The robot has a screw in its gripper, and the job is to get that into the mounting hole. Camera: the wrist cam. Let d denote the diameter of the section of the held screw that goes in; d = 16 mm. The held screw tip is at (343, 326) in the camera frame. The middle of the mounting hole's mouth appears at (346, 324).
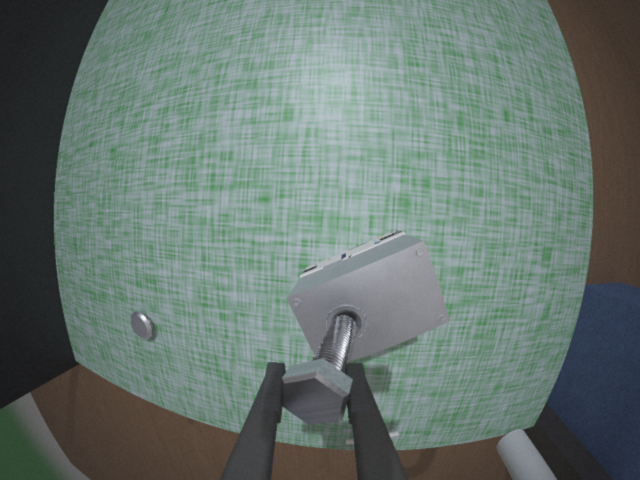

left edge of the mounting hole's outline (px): (334, 323)
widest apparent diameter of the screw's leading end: 23 px
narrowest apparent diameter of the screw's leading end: 21 px
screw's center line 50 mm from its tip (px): (326, 370)
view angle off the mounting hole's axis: 24 deg
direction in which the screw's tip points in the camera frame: [0.25, -0.08, 0.97]
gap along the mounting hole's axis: 11 mm
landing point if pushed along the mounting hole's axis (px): (344, 319)
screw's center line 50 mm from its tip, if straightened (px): (341, 371)
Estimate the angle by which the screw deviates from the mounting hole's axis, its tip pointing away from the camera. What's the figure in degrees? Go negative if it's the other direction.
0
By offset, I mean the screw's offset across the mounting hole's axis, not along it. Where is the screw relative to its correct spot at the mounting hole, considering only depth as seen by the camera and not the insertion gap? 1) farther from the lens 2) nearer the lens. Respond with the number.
2
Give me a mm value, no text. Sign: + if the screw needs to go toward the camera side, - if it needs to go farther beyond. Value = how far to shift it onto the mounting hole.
-3
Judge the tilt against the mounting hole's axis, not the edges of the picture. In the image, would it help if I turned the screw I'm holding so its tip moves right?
No
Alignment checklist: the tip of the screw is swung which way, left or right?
right
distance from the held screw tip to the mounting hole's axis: 4 mm
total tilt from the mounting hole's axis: 8 deg
